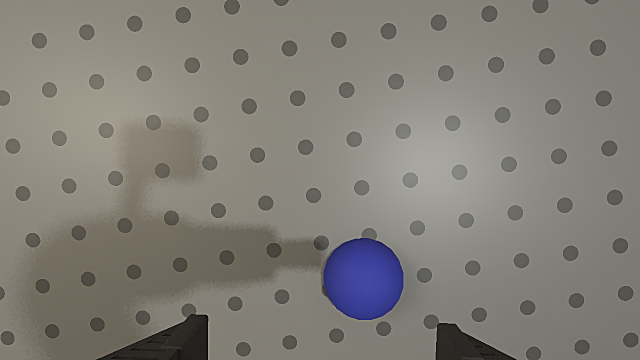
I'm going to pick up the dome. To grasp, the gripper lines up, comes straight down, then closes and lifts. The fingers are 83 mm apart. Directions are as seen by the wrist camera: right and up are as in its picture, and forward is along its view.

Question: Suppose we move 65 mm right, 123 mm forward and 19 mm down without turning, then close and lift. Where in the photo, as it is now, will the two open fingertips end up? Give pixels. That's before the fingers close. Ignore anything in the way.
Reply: (352, 283) and (463, 287)

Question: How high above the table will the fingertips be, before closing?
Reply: 20 mm

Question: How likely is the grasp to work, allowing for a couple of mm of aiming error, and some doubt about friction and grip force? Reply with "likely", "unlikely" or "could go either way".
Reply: unlikely

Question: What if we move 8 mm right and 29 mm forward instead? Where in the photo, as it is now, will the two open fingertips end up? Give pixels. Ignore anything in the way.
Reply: (248, 307) and (430, 313)

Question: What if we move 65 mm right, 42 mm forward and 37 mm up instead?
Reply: (367, 221) and (535, 226)
